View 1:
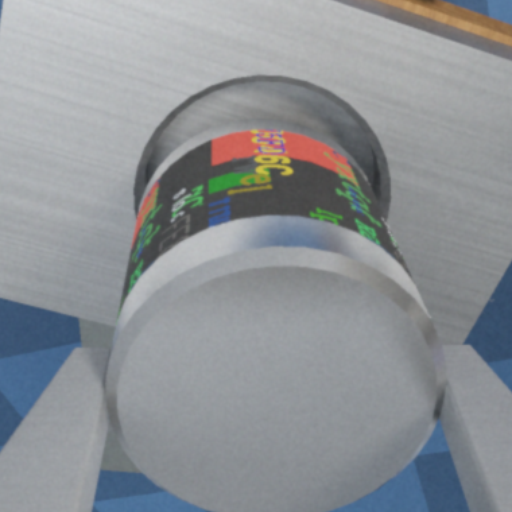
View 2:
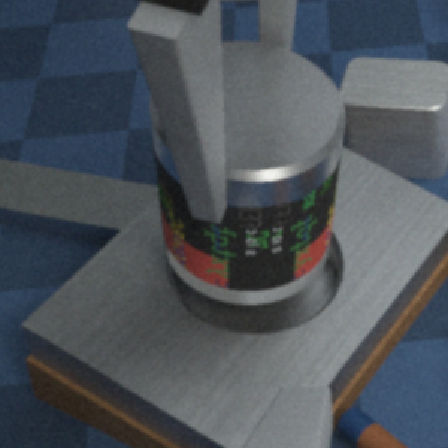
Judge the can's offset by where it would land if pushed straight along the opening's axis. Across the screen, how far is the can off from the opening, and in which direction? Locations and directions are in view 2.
2.7 mm to the left

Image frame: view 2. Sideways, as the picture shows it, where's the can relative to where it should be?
Too far left

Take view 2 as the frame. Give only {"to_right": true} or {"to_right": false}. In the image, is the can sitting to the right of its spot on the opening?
{"to_right": false}

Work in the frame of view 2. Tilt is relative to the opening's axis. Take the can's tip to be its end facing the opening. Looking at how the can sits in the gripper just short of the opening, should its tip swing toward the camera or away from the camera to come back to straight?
Its tip should swing 2° toward the camera.

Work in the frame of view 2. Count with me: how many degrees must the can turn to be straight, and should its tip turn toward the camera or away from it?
2 degrees, toward the camera.

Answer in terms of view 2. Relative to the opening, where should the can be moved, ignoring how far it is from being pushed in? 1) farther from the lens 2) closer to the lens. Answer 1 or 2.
2

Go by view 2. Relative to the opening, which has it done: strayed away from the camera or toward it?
away
